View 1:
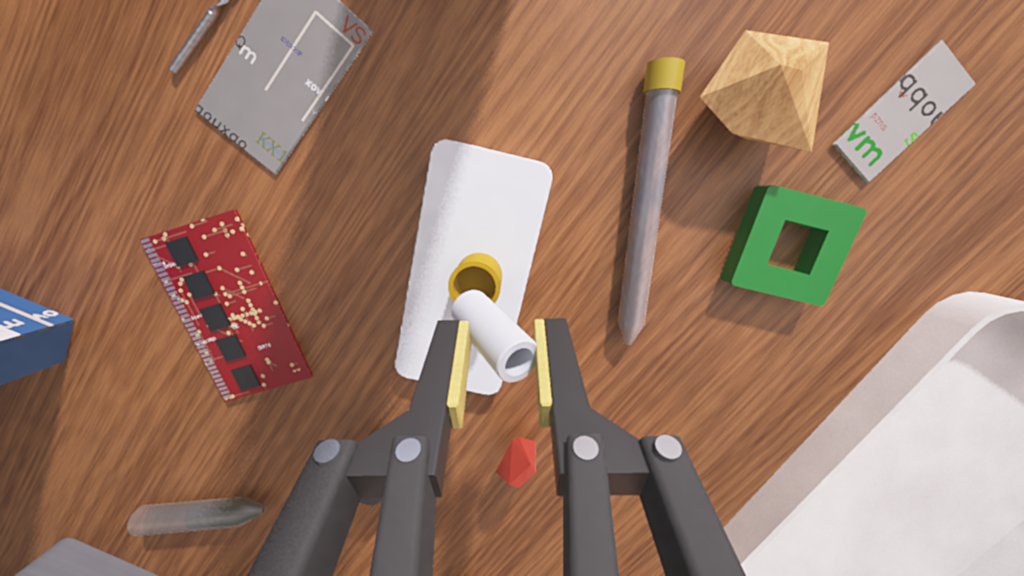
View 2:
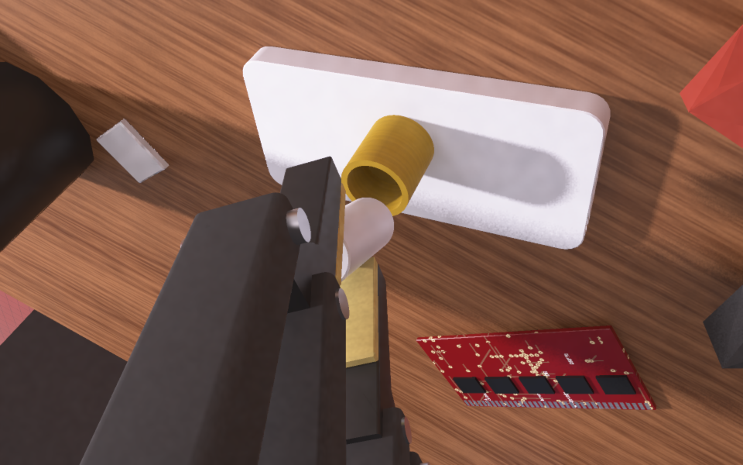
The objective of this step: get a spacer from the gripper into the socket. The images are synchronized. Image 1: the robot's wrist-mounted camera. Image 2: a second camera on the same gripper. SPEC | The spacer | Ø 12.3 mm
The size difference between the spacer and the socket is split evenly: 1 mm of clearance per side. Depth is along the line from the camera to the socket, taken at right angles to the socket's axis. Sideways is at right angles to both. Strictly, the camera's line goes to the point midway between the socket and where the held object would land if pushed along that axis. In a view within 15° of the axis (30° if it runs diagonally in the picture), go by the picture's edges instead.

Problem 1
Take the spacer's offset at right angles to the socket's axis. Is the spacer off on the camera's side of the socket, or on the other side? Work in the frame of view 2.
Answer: the camera's side

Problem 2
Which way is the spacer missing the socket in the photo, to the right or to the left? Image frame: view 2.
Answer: It's missing it to the right.

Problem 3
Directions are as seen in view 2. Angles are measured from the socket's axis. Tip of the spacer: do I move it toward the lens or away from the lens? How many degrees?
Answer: Toward the lens, 31°

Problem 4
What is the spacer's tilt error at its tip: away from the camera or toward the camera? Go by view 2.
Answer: The tip is off by 31° away from the camera.
